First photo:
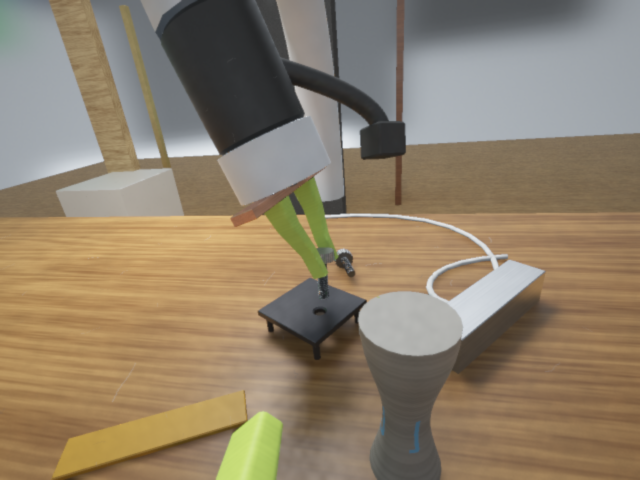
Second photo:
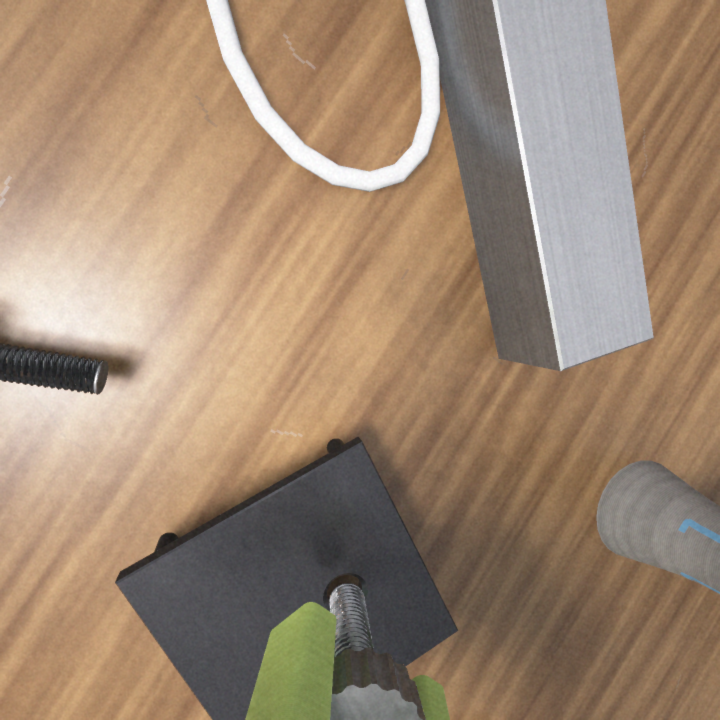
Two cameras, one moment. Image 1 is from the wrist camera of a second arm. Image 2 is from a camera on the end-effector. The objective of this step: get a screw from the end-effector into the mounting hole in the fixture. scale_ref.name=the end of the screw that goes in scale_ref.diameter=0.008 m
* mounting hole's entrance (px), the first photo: x=319, y=310
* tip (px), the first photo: x=324, y=297
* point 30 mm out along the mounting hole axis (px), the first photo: x=316, y=276
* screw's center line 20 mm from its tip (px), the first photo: x=322, y=272
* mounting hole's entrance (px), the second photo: x=345, y=594
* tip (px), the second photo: x=347, y=599
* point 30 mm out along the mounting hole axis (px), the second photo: x=382, y=701
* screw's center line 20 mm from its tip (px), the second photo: x=353, y=666
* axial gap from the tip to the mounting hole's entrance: 9 mm
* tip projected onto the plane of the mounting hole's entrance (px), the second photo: x=338, y=575
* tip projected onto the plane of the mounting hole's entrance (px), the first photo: x=325, y=307

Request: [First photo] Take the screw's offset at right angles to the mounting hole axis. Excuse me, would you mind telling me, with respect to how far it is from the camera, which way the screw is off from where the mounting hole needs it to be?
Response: Too far from the camera

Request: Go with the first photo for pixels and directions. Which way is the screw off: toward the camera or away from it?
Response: Away from the camera, 3 mm.

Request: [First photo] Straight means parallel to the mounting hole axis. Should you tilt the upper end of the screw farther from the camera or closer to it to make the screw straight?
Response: closer

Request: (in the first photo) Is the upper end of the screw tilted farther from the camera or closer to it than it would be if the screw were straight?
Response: farther

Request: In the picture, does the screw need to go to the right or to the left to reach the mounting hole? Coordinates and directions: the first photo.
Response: It needs to go to the left.

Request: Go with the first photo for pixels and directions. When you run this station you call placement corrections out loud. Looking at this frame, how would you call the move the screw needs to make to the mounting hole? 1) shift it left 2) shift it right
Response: 1
